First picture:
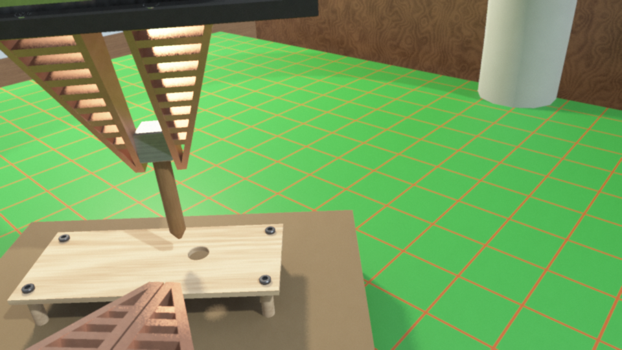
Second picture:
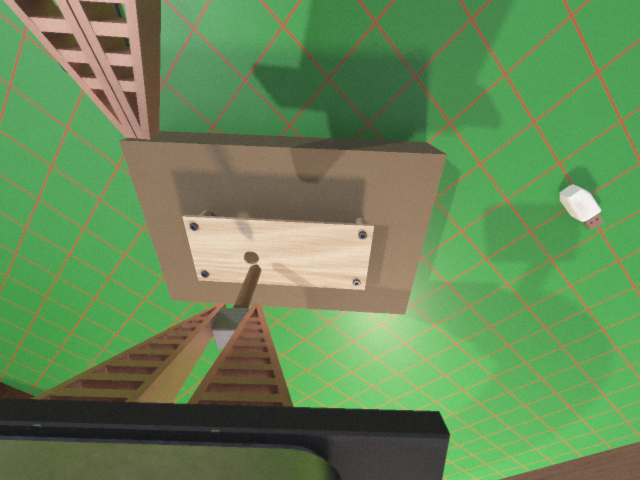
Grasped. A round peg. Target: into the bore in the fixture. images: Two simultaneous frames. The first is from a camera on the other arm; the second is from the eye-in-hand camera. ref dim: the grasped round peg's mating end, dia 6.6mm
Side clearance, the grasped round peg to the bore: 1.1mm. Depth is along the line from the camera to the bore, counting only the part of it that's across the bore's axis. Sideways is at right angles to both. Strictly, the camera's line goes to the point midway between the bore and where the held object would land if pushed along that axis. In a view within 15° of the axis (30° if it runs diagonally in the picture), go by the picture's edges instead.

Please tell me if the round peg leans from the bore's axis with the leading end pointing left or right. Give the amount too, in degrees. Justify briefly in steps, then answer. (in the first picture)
Leading end at (179, 237)
30 mm back along its center line: (164, 173)
If it were straight, that would be at (166, 173)
The difference has a component of 1.7 px left
At about 2.75 px/mm, that's 1.7 / 2.75 = 0.6 mm
Its back end leans asin(0.6 / 30) = 1° that way, so its leading end points right
Answer: Right, 1 degree
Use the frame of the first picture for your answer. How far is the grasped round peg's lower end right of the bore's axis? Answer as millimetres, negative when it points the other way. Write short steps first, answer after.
Leading end at (179, 237), bore at (198, 252)
Gap along the axis ≈ 9.4 mm
Pushed straight in, it lands at (183, 255)
Its miss has a component of 15.2 px left
Scale that way ≈ 2.47 px/mm
Offset = 15.2 / 2.47 = 6.2 mm
Answer: -6.2
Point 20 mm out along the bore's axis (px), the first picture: (190, 213)
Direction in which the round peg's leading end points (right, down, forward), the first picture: [0.07, 0.88, 0.47]
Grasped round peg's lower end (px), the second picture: (257, 265)
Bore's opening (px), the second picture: (251, 258)
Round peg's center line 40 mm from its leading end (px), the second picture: (235, 321)
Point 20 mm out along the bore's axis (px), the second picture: (240, 279)
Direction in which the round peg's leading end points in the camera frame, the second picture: [0.02, -0.52, 0.85]
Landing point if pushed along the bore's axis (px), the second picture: (261, 256)
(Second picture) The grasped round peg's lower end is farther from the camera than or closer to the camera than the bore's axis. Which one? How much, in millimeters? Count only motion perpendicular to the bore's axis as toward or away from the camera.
Closer, 4.0 mm
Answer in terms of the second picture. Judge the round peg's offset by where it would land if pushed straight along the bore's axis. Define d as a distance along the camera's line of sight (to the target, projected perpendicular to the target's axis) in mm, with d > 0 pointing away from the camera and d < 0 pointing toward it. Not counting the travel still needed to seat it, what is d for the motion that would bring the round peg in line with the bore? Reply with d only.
4.0
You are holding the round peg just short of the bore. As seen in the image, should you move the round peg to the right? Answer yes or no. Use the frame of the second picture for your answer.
No
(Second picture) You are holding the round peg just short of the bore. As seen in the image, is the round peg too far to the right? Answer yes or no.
Yes
